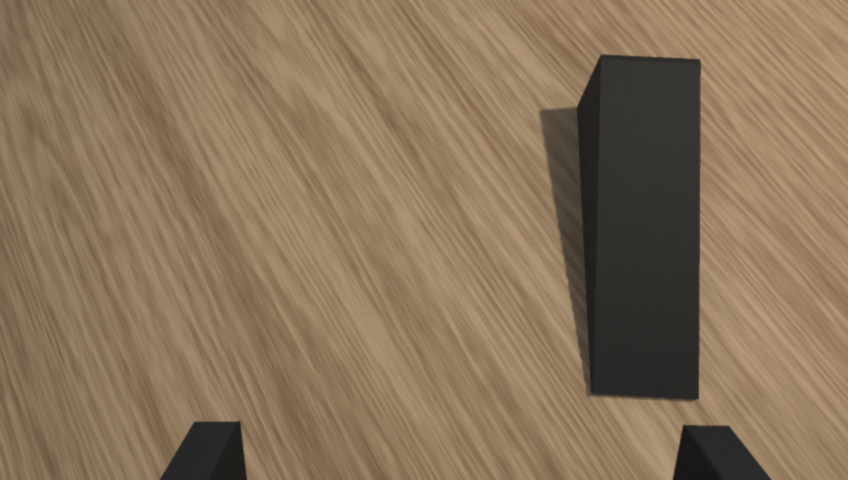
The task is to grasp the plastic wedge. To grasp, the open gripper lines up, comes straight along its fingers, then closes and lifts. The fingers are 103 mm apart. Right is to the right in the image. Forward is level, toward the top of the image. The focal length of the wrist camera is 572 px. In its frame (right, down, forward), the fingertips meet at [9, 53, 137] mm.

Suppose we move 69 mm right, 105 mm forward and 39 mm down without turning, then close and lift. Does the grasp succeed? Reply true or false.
true

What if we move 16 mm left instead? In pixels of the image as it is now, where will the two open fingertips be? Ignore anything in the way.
[178, 460] and [608, 463]
